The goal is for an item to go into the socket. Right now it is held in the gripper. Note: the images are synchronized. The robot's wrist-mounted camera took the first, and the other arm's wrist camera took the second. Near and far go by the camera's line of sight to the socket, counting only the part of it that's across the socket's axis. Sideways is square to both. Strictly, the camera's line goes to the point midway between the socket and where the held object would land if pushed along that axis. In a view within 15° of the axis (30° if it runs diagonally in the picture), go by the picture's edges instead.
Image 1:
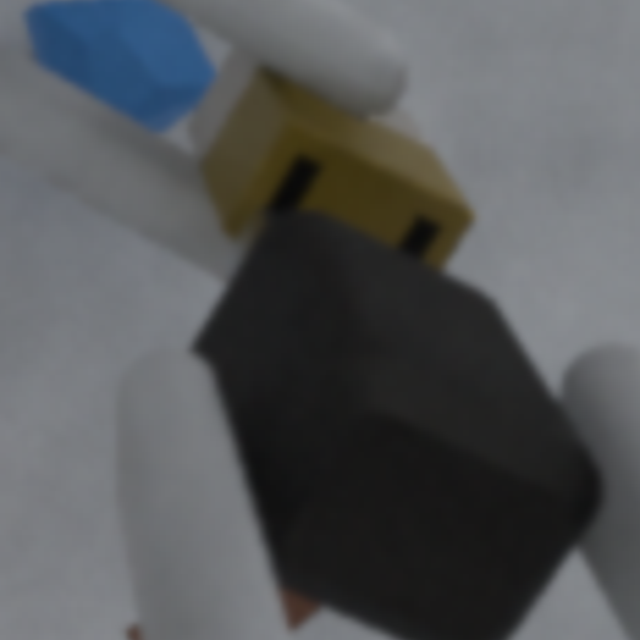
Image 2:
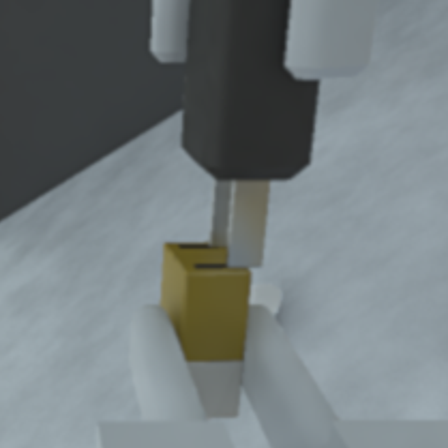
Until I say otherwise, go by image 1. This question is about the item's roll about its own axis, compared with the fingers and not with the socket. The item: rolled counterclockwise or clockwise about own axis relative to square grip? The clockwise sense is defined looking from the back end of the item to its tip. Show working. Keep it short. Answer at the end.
Across its tip, its midline runs from [290, 294] to [326, 236]
Square in the fingers, that would run from [306, 297] to [310, 232]
So it's rolled about 27° clockwise
Final answer: clockwise
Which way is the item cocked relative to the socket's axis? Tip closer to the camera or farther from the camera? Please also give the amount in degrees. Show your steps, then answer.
Tip at [308, 265]
50 mm back along its center line: [421, 521]
If it were straight, that would be at [423, 526]
The difference has a component of 5.8 px closer to the camera
At about 12.27 px/mm, that's 5.8 / 12.27 = 0.5 mm
Its back end leans asin(0.5 / 50) = 1° that way, so its tip points farther from the camera
Final answer: 1° farther
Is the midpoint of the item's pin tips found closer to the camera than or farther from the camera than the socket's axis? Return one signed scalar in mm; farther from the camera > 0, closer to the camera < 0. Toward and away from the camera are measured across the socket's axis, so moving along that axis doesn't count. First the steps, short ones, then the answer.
Image 1: tip at [308, 265], socket at [349, 224]
Image 2: tip at [234, 256], socket at [205, 256]
Let g be the gap along the axis, d the offset away from image 1's camera, and s the offset to the right in image 1
s ≈ -4.9 mm
In image 1 it looks 1.6 mm out along the axis: 0.4 g + 0.92 d + 0.03 s = 1.6
In image 2 it looks 0.2 mm out along the axis: 0.96 g + 0.27 d + 0.1 s = 0.2
Solving: g = 0.2 mm, d = 1.8 mm
Final answer: 1.8
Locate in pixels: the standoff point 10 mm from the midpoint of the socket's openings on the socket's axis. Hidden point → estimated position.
[370, 265]
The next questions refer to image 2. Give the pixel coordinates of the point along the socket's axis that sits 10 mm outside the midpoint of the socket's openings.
[209, 204]
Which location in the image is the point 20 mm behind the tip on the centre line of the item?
[243, 149]
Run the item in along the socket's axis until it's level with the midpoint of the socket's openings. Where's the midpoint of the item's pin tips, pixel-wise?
[234, 257]
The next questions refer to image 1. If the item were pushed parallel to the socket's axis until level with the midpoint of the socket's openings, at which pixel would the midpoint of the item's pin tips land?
[308, 264]
